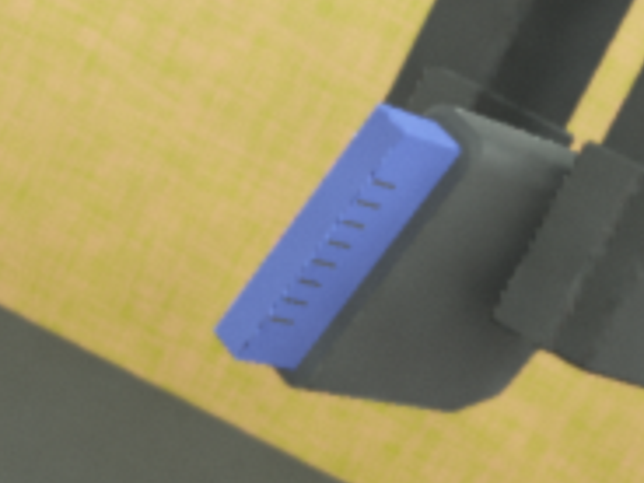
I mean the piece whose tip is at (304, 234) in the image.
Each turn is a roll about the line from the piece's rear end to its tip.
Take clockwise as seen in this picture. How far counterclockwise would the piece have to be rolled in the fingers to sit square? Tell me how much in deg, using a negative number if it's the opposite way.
15
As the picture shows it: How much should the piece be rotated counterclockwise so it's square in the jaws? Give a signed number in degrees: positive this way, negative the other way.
15
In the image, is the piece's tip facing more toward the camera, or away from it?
toward
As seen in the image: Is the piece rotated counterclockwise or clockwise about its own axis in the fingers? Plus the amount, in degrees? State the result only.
clockwise, 15 degrees
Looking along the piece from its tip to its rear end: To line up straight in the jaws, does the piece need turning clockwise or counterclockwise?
counterclockwise
